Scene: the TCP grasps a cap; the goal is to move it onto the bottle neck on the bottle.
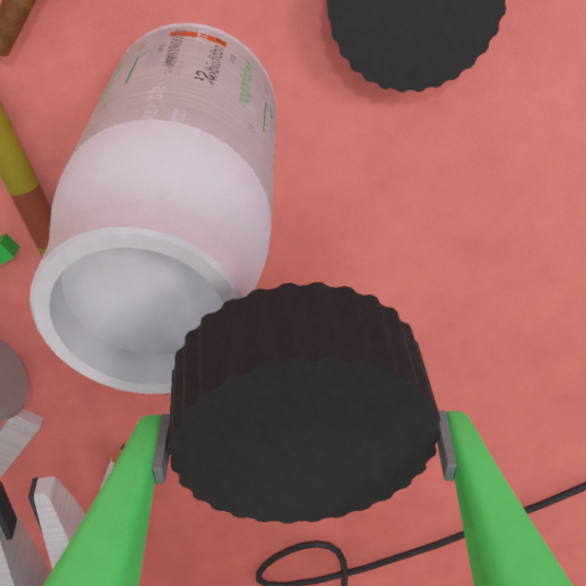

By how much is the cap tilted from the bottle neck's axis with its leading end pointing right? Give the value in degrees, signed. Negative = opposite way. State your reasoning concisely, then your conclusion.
Leading end at (297, 377)
20 mm back along its center line: (305, 445)
If it were straight, that would be at (297, 442)
The difference has a component of 8.8 px right
At about 4.56 px/mm, that's 8.8 / 4.56 = 1.9 mm
Its tail end leans asin(1.9 / 20) = 5° that way, so its leading end points left
Final answer: -5
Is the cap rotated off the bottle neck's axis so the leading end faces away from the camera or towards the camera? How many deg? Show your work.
Leading end at (297, 377)
20 mm back along its center line: (305, 445)
If it were straight, that would be at (297, 442)
The difference has a component of 2.6 px away from the camera
At about 3.06 px/mm, that's 2.6 / 3.06 = 0.8 mm
Its tail end leans asin(0.8 / 20) = 2° that way, so its leading end points towards the camera
Final answer: towards, 2°
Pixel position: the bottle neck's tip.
(140, 321)
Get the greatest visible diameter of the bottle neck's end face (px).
213 px
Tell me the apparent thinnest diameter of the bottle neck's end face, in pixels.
155 px
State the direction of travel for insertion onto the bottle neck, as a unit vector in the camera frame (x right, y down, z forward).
[-0.01, -0.68, 0.74]
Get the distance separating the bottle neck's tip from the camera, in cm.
18.0 cm
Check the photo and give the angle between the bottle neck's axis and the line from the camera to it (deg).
41°
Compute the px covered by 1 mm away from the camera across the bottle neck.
3.0
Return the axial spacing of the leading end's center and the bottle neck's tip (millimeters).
17.2 mm
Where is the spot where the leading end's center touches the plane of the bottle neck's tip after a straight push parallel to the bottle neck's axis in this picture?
(297, 330)
